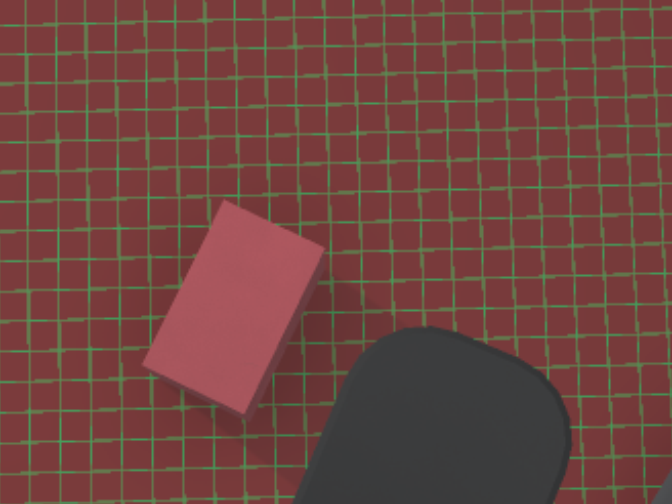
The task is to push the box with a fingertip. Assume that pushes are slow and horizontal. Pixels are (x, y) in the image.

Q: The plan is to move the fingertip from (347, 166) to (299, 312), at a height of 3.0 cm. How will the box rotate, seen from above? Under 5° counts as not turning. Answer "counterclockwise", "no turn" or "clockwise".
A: clockwise
